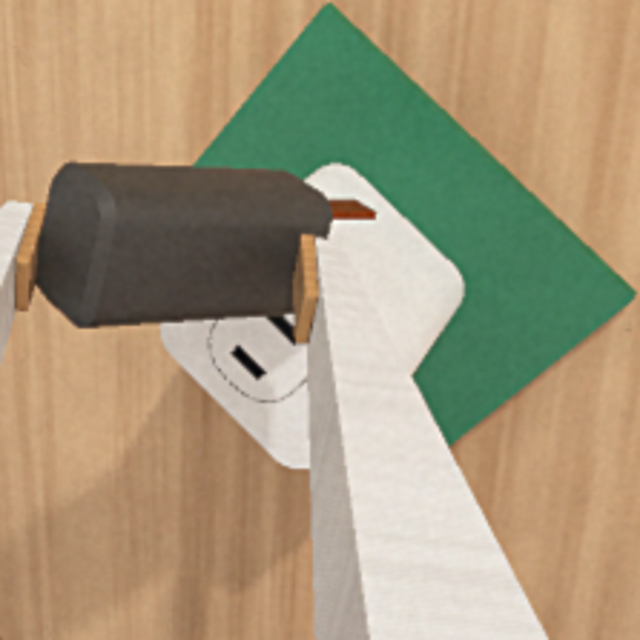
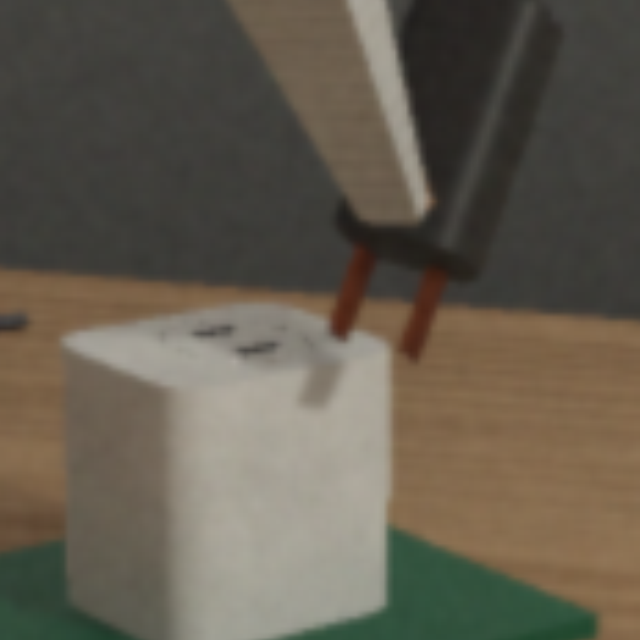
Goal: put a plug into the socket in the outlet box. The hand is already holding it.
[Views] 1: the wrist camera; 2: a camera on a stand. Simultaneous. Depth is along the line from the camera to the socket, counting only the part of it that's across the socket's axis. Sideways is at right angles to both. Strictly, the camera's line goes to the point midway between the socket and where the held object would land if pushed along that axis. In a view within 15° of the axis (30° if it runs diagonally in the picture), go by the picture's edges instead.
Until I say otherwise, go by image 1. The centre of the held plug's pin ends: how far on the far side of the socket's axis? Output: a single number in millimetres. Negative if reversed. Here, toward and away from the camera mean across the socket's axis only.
-35.1
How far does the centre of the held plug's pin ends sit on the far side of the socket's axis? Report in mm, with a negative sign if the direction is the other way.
-35.1
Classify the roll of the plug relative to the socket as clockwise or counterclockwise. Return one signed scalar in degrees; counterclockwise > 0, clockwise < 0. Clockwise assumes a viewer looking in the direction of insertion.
29
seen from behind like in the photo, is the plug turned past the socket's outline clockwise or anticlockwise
anticlockwise
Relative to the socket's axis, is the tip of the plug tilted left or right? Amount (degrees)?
right, 30°
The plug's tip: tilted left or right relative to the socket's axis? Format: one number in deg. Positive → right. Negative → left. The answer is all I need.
30
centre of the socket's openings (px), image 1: [266, 345]
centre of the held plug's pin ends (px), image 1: [356, 240]
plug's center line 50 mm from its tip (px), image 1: [126, 244]
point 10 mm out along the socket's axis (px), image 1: [245, 365]
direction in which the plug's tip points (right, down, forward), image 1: [0.79, -0.01, 0.61]
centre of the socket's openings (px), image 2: [235, 340]
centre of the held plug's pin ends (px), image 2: [372, 347]
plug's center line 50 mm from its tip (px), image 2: [473, 59]
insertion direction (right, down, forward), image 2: [-0.04, 0.95, 0.31]
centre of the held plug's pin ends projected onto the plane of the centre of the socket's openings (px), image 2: [371, 386]
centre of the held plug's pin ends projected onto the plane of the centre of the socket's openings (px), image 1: [367, 229]
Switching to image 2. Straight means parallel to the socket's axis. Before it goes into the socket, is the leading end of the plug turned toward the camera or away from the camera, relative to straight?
toward
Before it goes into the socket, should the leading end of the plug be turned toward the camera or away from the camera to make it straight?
away
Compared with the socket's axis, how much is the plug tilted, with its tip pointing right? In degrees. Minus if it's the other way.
-19
